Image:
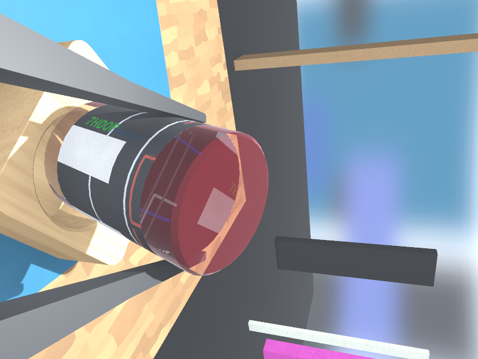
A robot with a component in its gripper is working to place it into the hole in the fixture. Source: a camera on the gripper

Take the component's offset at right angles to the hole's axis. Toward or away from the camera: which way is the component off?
Toward the camera

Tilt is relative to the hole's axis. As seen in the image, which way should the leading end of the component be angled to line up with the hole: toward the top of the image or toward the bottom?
bottom

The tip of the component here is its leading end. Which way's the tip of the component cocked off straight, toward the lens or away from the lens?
Away

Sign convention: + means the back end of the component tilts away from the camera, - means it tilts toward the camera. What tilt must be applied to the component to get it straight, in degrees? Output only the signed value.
+16

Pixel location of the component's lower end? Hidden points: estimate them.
[99, 156]

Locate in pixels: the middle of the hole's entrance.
[85, 171]

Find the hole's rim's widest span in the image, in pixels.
115 px

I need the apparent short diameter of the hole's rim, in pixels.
85 px

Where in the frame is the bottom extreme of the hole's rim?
[84, 228]

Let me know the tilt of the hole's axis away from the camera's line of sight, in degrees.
47°

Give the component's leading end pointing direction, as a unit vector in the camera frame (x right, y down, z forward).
[-0.79, -0.26, 0.56]

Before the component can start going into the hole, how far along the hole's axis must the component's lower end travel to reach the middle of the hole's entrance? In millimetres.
12.2 mm

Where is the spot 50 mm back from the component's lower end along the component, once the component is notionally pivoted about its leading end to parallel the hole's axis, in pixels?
[173, 157]

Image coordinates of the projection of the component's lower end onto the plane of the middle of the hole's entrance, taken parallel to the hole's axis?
[82, 156]
